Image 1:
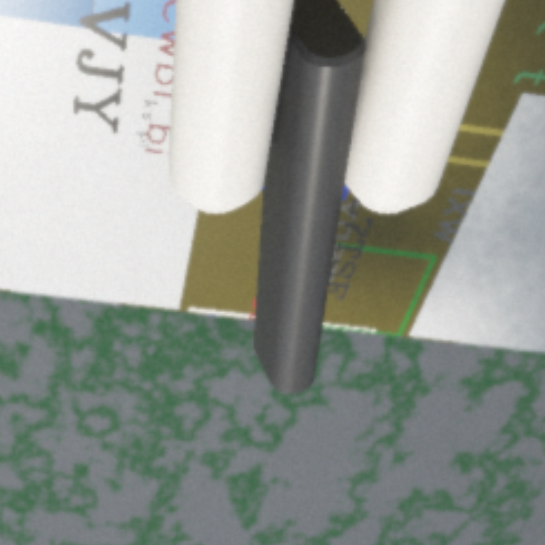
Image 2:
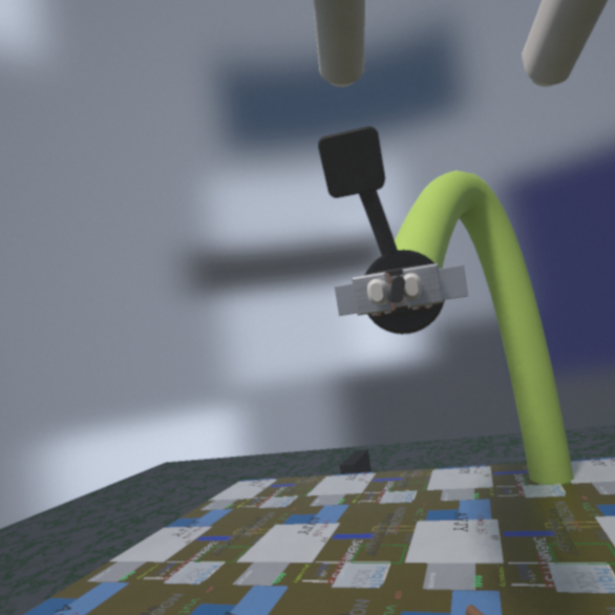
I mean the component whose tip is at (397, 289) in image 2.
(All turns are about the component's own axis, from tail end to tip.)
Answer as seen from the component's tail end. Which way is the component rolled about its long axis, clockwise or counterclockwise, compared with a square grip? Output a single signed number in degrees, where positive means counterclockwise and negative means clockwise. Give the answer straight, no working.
16
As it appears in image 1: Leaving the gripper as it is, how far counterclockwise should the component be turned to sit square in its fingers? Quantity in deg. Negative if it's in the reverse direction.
-16
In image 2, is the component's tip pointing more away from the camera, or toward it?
Toward
